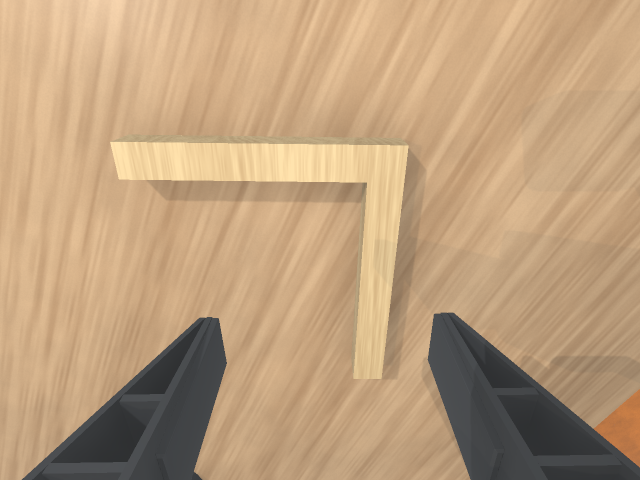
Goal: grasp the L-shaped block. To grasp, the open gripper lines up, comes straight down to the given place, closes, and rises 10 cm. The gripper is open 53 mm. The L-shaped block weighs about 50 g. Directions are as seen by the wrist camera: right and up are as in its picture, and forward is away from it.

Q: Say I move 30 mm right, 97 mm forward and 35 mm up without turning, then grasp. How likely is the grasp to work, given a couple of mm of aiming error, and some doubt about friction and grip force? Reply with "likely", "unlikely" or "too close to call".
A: likely
